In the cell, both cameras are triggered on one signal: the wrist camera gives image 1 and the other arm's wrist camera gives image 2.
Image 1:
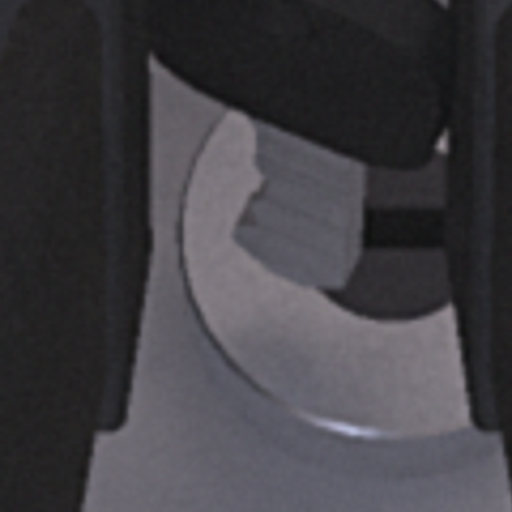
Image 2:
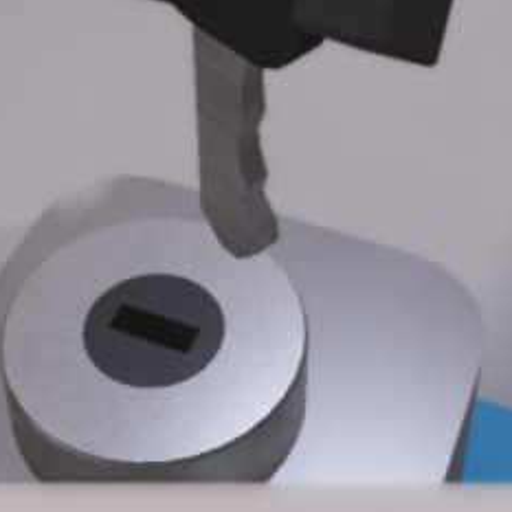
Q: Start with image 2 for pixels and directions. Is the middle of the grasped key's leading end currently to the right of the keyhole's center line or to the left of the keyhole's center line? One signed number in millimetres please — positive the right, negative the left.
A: 9

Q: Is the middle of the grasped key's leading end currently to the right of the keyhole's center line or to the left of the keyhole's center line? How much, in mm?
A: 9 mm right

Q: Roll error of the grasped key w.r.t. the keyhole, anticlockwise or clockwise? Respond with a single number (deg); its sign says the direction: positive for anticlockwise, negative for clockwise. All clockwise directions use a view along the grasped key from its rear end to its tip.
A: -25

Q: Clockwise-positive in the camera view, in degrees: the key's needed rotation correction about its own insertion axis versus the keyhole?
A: -25°

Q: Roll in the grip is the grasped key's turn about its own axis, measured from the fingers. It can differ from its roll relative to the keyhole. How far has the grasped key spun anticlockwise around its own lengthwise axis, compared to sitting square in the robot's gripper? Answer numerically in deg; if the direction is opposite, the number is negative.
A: -25

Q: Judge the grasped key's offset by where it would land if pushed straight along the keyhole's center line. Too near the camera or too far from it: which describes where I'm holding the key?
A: Too far from it.

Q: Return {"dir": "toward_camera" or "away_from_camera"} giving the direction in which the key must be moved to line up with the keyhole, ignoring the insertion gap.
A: {"dir": "toward_camera"}
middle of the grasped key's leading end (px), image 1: (296, 263)
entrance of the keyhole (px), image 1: (391, 228)
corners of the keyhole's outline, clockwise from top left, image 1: (330, 206), (452, 206), (453, 250), (330, 250)
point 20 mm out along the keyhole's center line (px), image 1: (401, 114)
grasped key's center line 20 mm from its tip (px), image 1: (296, 146)
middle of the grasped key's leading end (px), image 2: (239, 245)
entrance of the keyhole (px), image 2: (154, 328)
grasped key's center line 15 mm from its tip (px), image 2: (237, 130)
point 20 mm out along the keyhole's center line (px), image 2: (141, 184)
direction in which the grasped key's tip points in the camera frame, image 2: [0.01, 0.79, 0.62]
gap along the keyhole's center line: 9 mm
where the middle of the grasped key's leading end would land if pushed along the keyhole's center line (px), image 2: (240, 304)
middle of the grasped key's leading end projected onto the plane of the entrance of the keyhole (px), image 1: (296, 308)

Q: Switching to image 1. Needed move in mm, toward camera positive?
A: -6 mm

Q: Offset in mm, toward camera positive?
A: 6 mm
